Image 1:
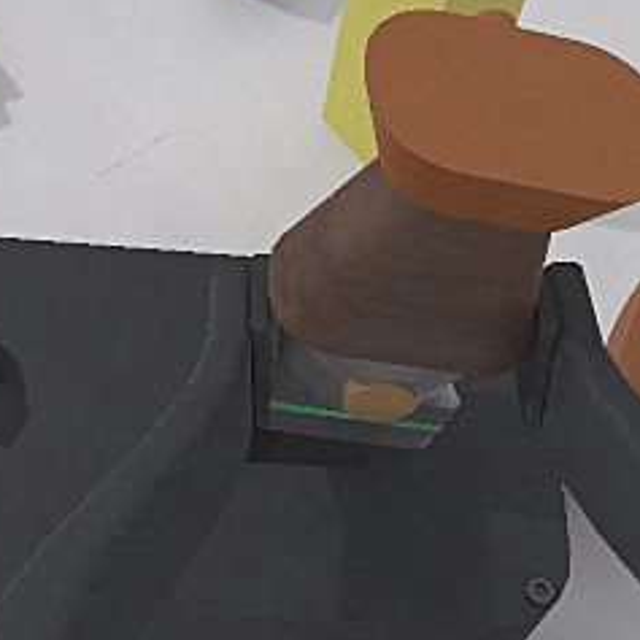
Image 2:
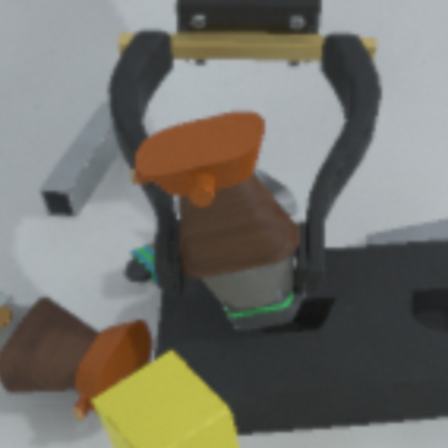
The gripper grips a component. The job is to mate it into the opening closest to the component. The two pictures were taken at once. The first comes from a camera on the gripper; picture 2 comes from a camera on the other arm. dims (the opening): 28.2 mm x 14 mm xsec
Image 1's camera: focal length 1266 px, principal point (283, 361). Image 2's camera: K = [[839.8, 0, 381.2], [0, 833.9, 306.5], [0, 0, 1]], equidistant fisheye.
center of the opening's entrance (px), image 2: (291, 315)
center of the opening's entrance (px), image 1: (278, 422)
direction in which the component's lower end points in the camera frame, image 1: [-0.27, 0.50, 0.82]
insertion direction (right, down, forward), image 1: [-0.11, 0.52, 0.85]
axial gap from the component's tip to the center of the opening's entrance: 5 mm
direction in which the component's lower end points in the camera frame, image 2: [0.17, 0.67, 0.72]
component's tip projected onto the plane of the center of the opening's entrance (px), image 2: (266, 321)
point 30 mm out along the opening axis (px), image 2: (282, 245)
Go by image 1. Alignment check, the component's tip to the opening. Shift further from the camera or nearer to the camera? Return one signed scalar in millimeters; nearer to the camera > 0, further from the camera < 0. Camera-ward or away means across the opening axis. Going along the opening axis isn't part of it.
3
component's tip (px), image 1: (335, 400)
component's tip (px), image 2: (265, 311)
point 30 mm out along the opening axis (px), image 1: (303, 312)
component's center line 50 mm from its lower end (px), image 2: (217, 188)
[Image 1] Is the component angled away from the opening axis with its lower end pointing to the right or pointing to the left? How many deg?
left, 9°
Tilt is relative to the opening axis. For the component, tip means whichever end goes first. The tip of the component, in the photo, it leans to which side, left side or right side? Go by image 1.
left
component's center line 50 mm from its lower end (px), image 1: (465, 196)
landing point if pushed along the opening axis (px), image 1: (330, 415)
